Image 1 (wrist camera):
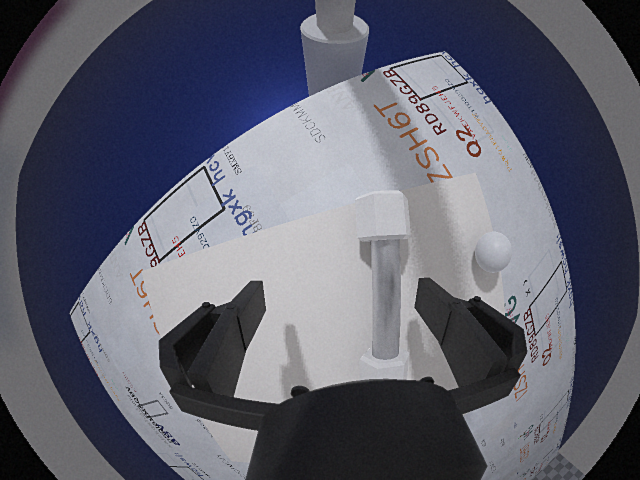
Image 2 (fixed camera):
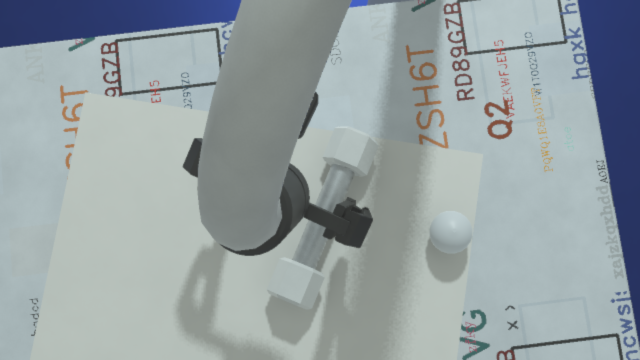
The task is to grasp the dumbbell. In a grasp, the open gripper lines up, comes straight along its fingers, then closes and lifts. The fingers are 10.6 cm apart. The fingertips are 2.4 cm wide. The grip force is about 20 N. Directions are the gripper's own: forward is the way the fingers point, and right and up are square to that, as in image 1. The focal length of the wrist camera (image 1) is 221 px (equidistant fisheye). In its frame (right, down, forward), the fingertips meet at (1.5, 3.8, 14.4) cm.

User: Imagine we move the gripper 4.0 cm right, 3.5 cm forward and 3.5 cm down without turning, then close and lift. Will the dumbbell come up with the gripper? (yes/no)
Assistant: yes
